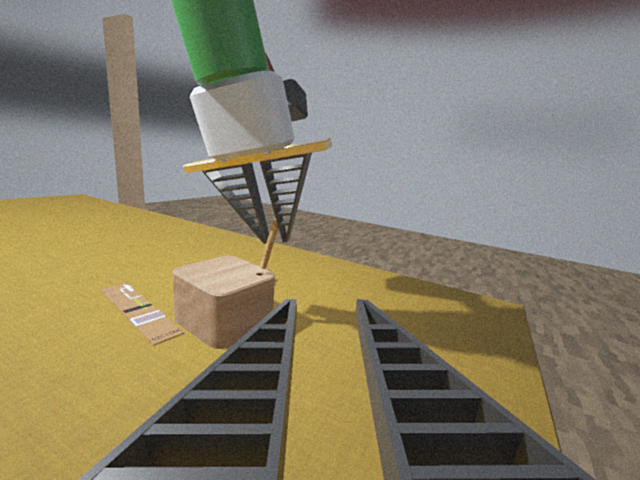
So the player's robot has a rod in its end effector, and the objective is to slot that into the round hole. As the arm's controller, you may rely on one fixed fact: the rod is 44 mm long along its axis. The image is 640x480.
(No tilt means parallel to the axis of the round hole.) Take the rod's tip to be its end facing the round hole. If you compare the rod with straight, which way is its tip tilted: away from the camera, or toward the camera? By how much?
Away from the camera, 8 degrees

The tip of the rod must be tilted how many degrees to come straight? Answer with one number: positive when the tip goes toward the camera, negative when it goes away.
+8°

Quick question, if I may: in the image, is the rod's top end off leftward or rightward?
It is off 12° rightward.
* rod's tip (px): [263, 267]
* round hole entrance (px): [260, 274]
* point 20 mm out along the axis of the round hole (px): [261, 251]
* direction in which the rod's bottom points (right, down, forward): [-0.31, 0.88, 0.35]

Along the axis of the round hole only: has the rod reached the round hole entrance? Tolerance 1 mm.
no
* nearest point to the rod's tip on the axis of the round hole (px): [260, 268]
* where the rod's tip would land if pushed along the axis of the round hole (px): [262, 273]
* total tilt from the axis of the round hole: 14°
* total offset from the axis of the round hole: 3.0 mm
